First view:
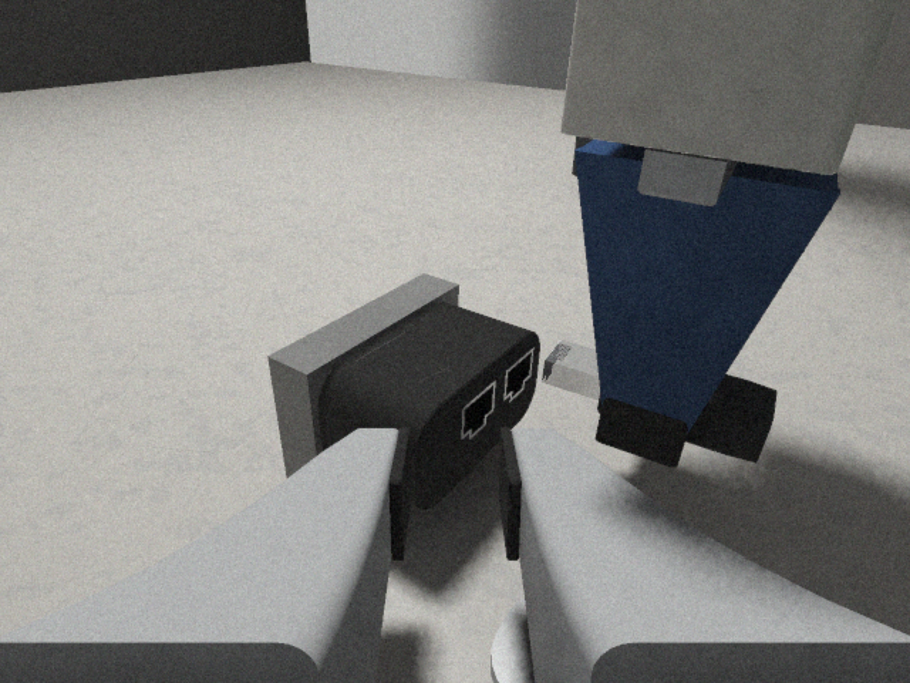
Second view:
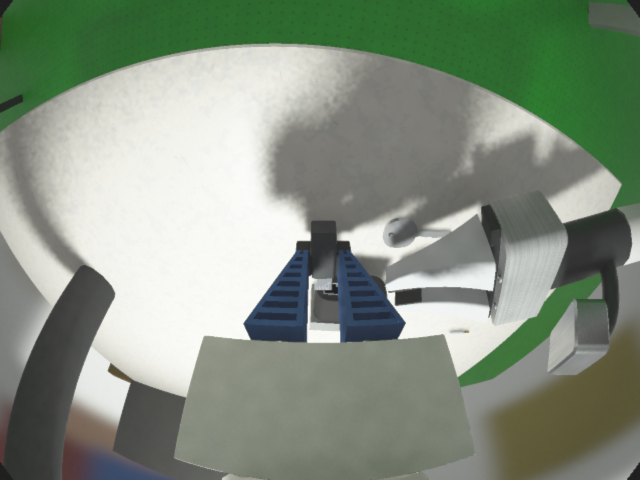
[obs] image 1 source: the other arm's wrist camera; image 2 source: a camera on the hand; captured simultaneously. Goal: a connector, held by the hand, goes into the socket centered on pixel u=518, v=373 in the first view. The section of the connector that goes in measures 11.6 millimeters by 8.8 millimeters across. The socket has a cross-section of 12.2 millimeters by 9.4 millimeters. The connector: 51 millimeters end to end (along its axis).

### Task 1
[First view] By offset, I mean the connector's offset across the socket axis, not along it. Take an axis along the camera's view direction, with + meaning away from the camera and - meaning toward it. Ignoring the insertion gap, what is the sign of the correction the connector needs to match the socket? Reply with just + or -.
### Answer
-
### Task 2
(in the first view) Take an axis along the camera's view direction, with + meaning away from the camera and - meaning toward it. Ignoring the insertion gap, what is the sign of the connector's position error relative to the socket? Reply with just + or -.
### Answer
+
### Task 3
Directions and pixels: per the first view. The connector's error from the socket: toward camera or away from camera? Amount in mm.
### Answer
Away from camera, 5 mm.
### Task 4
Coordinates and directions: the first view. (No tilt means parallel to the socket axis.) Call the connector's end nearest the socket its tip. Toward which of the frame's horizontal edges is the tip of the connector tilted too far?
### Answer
Toward the bottom edge
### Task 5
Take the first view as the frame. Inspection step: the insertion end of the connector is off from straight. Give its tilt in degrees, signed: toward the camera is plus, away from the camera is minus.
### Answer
6.5°
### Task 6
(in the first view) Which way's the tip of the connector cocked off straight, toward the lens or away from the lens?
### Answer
Toward
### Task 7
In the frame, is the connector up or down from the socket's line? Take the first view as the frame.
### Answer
It's up from the line in the frame.
